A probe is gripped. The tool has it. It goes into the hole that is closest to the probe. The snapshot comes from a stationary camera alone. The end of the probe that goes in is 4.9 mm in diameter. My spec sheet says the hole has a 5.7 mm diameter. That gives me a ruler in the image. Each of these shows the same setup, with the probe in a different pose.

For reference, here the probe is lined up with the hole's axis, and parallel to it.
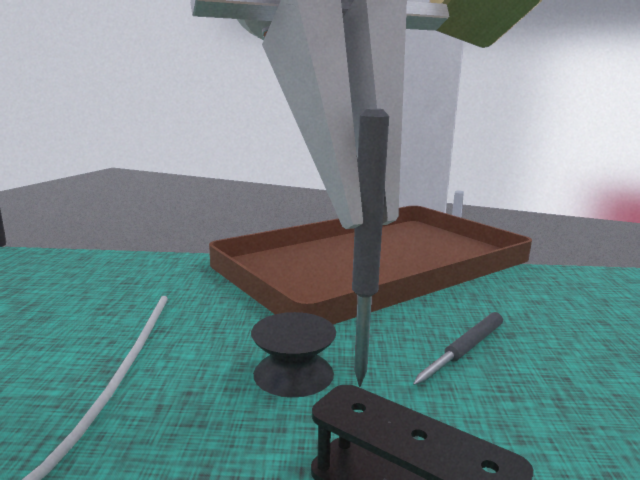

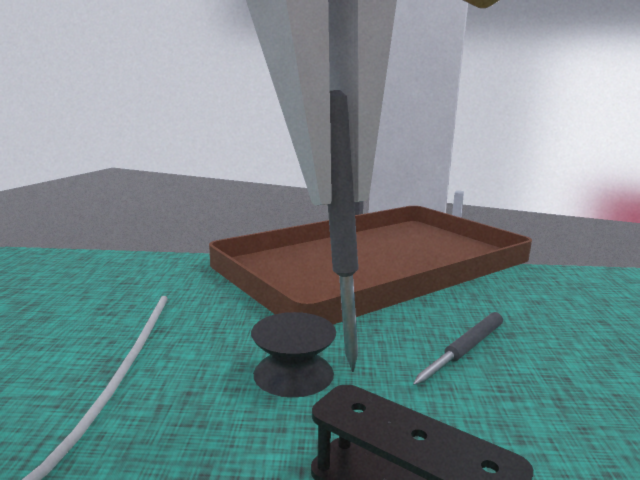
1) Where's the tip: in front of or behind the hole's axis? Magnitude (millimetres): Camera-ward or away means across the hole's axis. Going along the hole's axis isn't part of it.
Behind, 0.6 mm
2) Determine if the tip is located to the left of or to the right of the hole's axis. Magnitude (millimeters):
Left, 2.8 mm

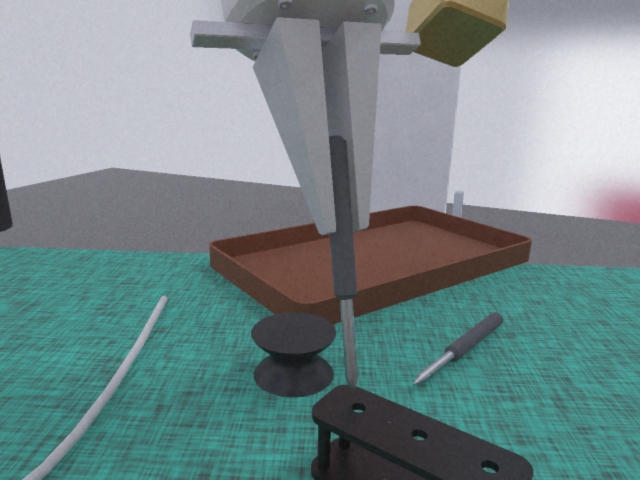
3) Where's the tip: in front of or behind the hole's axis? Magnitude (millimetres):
Behind, 3.9 mm
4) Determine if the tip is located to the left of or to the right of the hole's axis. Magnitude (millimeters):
Left, 2.3 mm

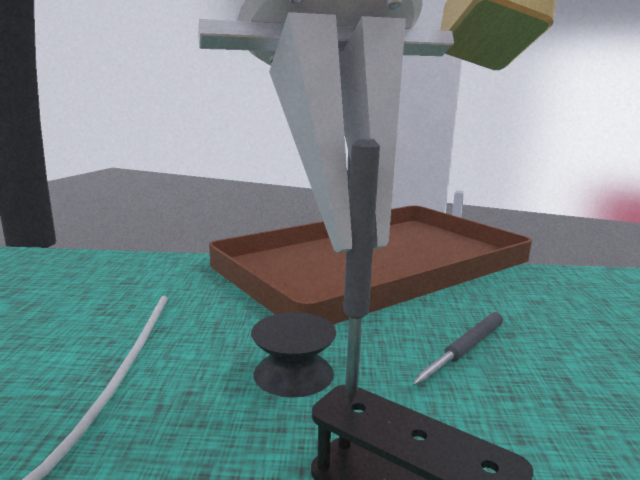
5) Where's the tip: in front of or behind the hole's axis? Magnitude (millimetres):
Behind, 1.4 mm
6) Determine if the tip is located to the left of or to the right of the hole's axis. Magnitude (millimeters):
Left, 3.1 mm

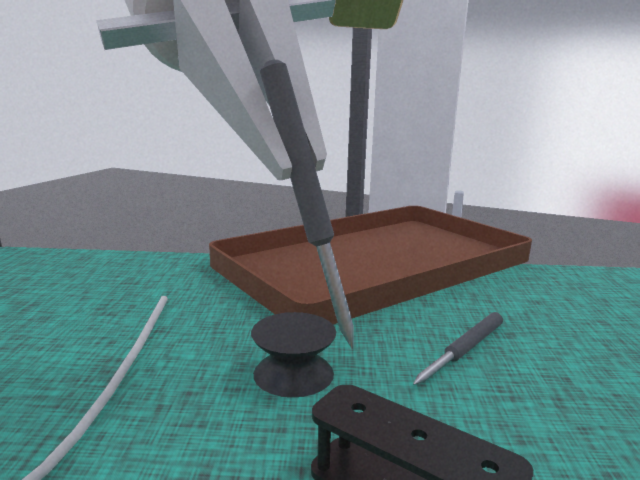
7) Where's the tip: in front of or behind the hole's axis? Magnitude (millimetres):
In front, 7.8 mm
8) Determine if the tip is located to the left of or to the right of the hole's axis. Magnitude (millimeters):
Left, 3.3 mm
